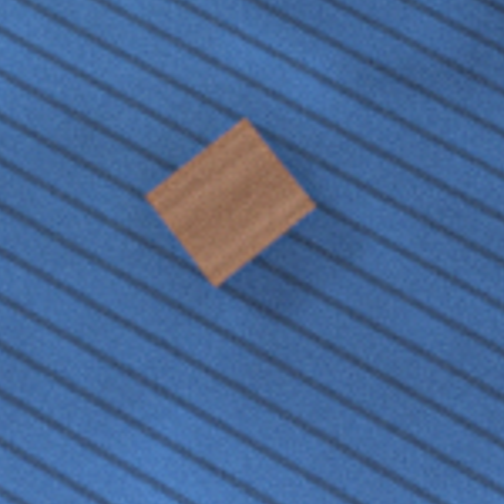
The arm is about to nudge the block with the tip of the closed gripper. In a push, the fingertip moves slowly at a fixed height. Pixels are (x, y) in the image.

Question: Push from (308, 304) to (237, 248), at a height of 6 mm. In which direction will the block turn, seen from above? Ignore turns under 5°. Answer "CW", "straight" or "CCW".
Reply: CW
